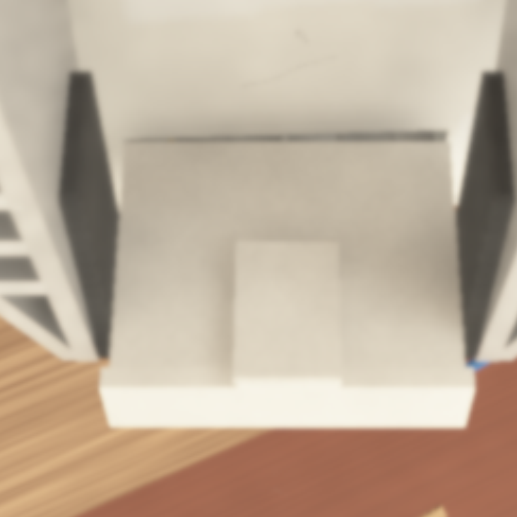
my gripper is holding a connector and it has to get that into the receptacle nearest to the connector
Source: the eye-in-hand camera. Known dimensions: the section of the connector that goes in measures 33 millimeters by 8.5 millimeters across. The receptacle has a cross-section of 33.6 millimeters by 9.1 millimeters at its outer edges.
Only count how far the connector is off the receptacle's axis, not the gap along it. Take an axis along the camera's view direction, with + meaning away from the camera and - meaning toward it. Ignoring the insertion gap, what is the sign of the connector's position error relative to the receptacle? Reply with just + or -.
-

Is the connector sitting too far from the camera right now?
No

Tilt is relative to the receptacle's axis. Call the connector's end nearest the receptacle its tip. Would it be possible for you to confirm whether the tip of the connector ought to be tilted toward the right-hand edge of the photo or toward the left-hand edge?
It ought to be tilted toward the left-hand edge.

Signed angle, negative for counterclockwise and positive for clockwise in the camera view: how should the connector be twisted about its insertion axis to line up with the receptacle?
2°

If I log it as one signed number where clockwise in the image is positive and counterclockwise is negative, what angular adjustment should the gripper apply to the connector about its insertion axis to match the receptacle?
2°

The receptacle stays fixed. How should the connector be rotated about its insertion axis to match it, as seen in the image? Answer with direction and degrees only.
clockwise 2 degrees
